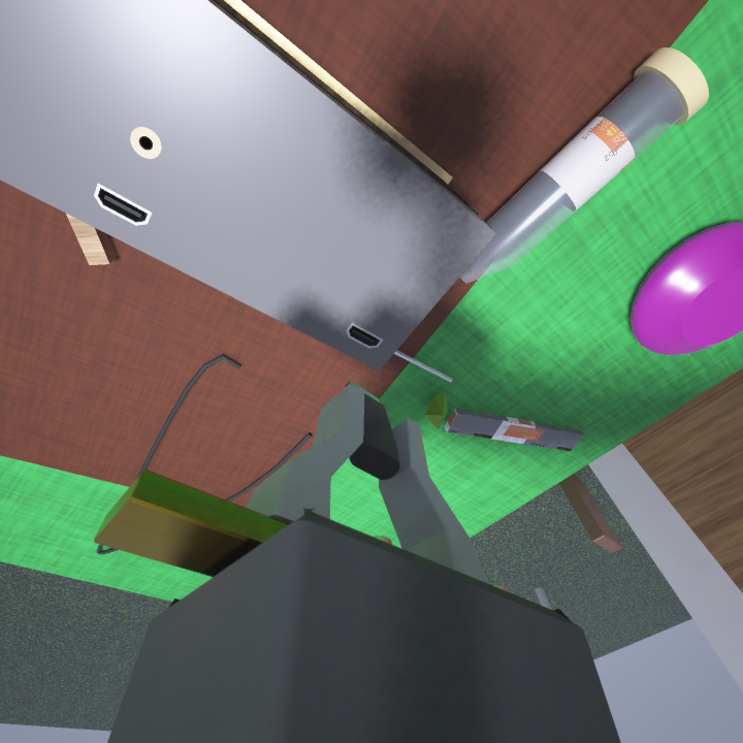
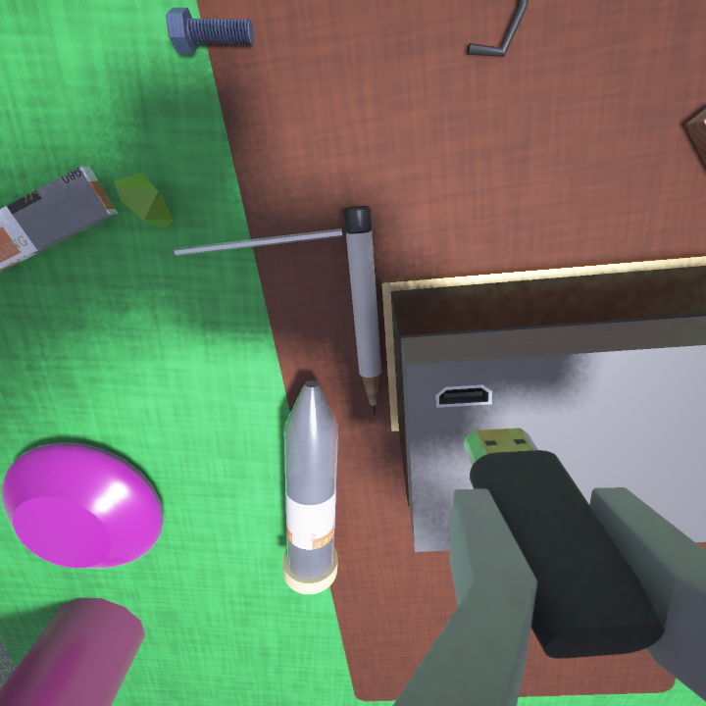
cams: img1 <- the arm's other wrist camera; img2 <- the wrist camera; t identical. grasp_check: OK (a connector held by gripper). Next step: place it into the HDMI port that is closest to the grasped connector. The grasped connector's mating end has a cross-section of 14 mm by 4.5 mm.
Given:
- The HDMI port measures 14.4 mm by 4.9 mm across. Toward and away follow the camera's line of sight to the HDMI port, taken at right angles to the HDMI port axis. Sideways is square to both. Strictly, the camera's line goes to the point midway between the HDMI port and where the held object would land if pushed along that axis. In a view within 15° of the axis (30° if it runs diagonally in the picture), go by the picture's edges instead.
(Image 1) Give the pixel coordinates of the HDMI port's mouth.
(363, 337)
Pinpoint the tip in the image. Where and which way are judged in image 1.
(360, 393)
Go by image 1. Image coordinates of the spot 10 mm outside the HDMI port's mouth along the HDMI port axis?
(366, 350)
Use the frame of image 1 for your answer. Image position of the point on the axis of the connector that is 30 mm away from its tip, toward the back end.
(370, 442)
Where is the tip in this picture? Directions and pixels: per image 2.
(495, 436)
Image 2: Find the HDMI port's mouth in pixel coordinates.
(463, 395)
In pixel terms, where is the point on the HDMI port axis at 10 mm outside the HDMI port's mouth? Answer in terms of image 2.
(471, 414)
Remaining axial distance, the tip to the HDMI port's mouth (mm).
29.9 mm
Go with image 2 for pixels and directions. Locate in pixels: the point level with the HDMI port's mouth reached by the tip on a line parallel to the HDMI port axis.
(465, 374)
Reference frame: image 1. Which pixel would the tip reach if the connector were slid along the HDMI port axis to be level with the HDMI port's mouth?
(353, 348)
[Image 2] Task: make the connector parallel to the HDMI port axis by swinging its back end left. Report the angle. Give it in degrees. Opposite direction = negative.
1
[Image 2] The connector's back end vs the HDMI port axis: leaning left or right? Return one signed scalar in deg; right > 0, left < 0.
1
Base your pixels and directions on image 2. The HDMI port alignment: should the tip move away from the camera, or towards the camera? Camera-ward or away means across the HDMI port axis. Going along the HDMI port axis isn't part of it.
away
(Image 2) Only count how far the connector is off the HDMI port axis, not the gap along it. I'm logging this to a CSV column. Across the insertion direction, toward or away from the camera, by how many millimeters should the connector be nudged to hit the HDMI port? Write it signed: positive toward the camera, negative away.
-6.4
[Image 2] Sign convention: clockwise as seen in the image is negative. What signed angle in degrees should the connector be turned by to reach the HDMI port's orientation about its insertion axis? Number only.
5
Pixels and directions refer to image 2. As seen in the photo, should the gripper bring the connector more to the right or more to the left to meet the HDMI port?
It should bring it more to the left.
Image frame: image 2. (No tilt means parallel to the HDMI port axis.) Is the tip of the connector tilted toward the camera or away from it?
toward
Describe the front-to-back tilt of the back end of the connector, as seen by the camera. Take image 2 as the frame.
Leaning away from the camera
